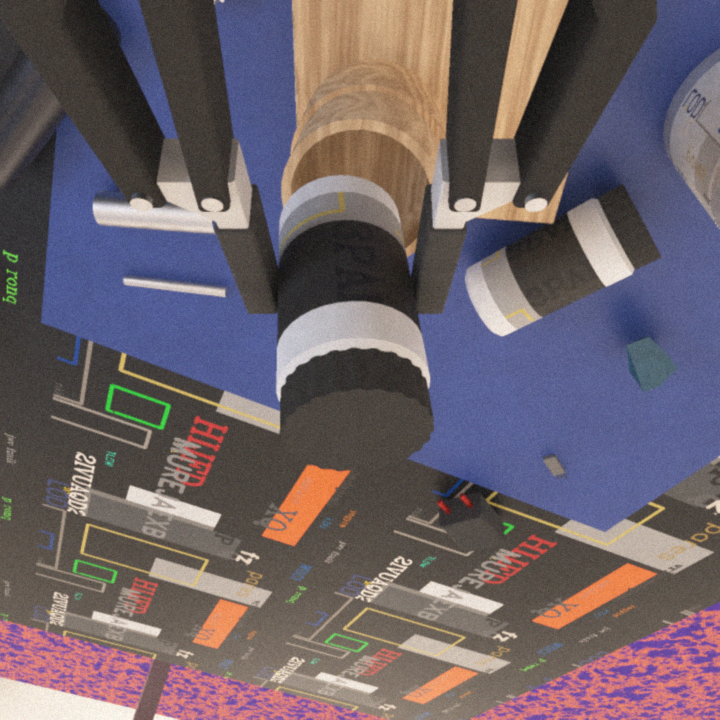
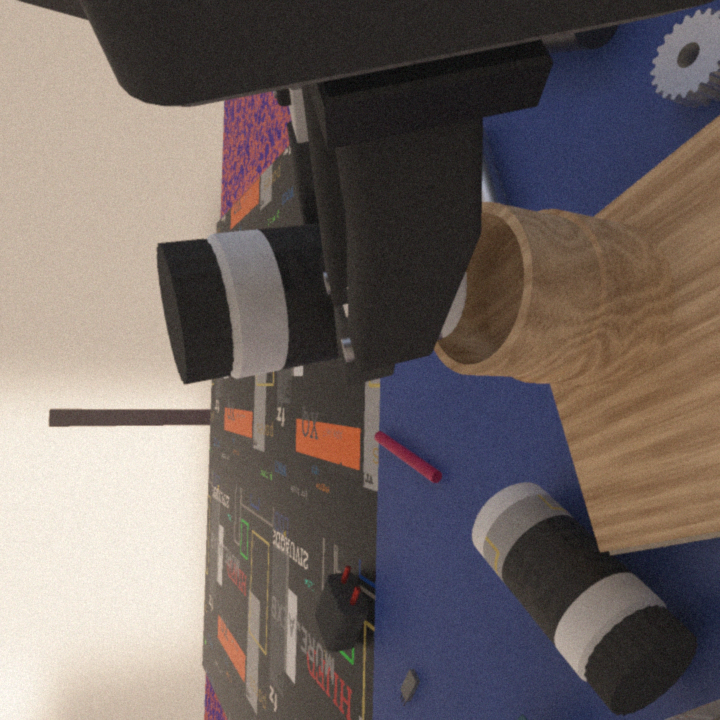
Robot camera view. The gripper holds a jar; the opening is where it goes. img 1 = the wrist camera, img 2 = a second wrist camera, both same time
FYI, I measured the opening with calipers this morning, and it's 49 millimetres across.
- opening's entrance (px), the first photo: x=360, y=200
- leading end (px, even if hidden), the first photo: x=339, y=224
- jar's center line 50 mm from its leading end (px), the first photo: x=349, y=334
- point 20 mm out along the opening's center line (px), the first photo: x=354, y=229
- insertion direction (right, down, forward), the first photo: [0.10, -0.67, 0.74]
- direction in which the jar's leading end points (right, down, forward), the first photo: [-0.08, -0.78, 0.63]
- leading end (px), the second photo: x=434, y=276
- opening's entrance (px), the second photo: x=470, y=289
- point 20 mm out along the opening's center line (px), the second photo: x=418, y=283
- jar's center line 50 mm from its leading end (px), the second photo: x=287, y=298
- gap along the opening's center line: 10 mm
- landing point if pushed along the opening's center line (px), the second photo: x=460, y=279
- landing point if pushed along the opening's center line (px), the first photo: x=343, y=209

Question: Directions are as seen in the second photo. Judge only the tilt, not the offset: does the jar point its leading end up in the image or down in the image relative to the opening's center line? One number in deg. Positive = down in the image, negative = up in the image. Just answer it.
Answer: -13

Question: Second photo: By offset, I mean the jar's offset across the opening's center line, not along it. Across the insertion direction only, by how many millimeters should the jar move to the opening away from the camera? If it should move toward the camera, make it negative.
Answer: -7 mm

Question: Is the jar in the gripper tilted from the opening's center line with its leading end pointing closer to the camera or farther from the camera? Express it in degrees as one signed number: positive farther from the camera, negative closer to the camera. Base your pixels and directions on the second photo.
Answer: -1

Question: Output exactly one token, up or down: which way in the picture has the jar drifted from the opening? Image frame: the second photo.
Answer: up

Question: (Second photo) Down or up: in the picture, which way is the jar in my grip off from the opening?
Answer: up

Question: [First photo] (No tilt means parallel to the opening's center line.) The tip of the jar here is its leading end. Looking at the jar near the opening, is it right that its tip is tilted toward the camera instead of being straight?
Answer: Yes

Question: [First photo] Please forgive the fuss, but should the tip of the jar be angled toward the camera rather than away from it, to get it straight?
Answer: No
